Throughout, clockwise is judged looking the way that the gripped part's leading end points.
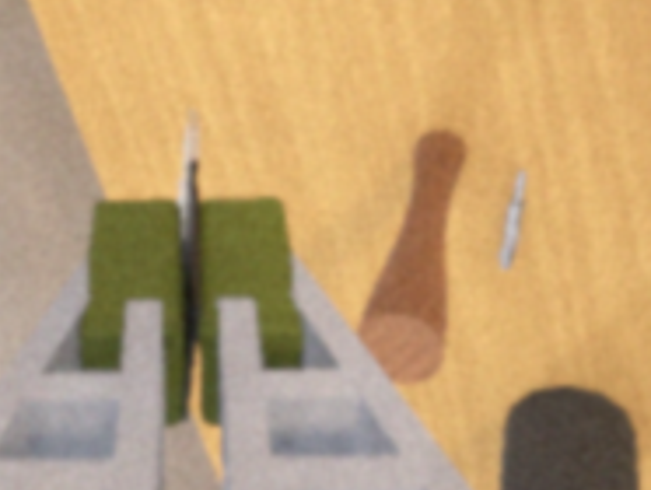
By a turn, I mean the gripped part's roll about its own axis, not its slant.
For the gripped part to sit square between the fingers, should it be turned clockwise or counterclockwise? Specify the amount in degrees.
6 degrees counterclockwise
